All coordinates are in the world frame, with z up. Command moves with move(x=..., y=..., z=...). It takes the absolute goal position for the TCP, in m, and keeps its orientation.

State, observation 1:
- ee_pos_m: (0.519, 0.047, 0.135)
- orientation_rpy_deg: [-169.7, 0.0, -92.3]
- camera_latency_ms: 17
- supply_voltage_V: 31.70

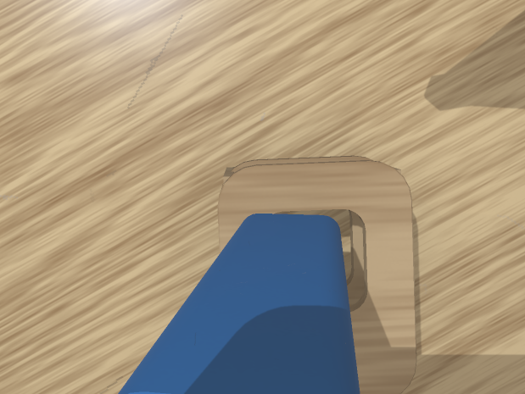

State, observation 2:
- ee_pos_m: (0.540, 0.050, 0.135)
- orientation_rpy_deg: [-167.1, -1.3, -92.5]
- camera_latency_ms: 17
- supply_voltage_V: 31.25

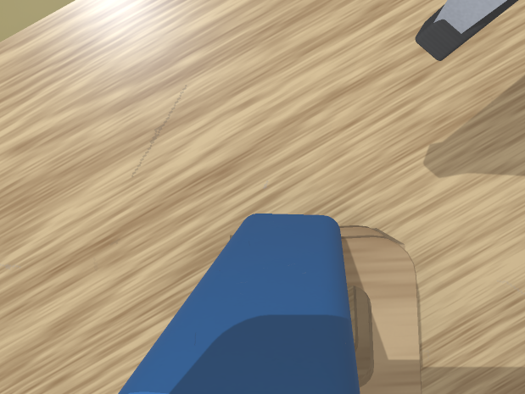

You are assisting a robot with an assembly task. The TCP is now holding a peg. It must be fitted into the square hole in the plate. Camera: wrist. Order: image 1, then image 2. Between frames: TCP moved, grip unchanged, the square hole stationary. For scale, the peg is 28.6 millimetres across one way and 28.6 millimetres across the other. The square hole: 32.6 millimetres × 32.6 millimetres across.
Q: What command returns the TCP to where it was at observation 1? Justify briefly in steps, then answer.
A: Now at (0.540, 0.050, 0.135)
Move by (-0.021, -0.003, 0.000)
x: 0.540 - 0.021 = 0.519
y: 0.050 - 0.003 = 0.047
z: 0.135 + 0.000 = 0.135
Answer: move(x=0.519, y=0.047, z=0.135)
